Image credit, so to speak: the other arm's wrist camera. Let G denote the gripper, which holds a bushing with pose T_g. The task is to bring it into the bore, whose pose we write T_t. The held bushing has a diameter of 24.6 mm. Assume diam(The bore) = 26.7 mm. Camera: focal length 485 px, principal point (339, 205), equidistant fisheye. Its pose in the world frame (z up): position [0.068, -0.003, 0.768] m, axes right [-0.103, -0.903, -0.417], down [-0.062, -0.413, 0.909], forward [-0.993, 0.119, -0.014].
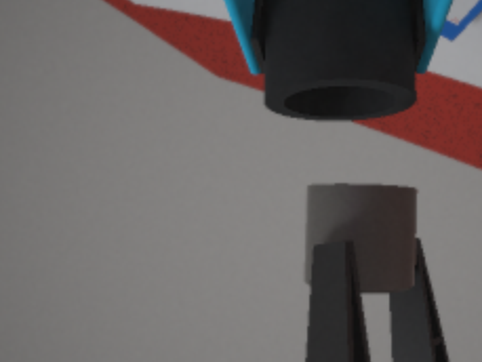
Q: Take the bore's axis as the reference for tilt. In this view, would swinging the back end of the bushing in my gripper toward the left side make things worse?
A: Yes
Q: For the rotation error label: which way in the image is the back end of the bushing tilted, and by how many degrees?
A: Left, 3°
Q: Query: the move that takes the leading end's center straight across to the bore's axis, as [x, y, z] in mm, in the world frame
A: [-3.1, 4.3, 2.1]
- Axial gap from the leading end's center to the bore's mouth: 20.5 mm
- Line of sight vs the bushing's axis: 86°
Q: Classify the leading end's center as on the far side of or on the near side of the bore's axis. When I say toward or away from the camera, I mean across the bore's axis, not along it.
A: Near side
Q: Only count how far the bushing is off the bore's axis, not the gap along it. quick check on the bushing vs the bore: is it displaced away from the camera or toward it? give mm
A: toward the camera, 3.5 mm
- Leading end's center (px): (362, 187)
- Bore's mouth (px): (340, 103)
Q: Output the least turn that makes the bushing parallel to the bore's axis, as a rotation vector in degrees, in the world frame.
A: [3, 2, 1]
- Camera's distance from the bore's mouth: 11.5 cm
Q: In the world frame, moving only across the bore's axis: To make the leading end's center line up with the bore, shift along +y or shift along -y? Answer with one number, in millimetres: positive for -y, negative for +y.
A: -4.3
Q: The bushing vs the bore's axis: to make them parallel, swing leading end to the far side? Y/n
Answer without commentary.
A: Yes
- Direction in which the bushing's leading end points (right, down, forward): [0.03, -1.00, 0.03]
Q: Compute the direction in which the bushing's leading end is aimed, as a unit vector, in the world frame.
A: [0.03, 0.39, -0.92]
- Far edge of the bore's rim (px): (341, 116)
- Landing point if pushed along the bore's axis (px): (359, 98)
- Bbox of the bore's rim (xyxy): [284, 86, 396, 116]
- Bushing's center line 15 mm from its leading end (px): (360, 255)
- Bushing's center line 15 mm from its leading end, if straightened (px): (363, 255)
